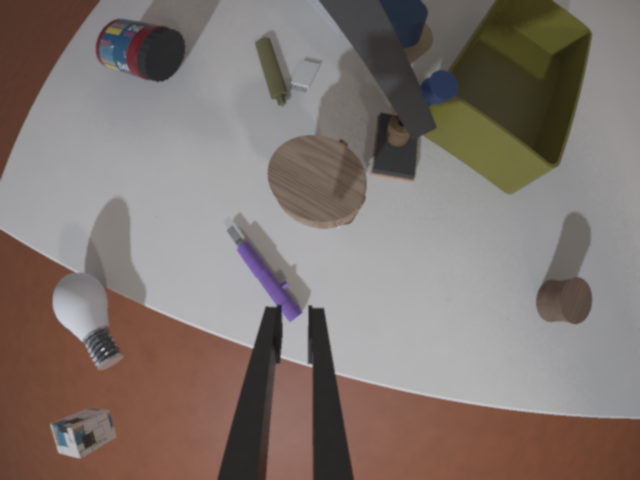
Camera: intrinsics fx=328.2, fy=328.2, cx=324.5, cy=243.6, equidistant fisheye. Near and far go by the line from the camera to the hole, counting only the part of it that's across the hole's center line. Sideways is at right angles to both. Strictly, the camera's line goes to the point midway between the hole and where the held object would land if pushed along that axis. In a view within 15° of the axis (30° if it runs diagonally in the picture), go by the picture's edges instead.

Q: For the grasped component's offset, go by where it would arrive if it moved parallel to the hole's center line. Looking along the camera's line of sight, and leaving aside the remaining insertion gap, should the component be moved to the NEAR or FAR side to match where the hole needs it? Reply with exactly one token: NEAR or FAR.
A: NEAR
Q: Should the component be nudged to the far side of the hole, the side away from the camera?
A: No
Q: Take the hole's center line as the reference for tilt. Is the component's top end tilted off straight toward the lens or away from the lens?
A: Toward the lens, 18 degrees.
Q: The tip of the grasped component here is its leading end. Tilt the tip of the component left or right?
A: Right
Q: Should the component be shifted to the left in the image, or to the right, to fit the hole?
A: It should be shifted to the right.
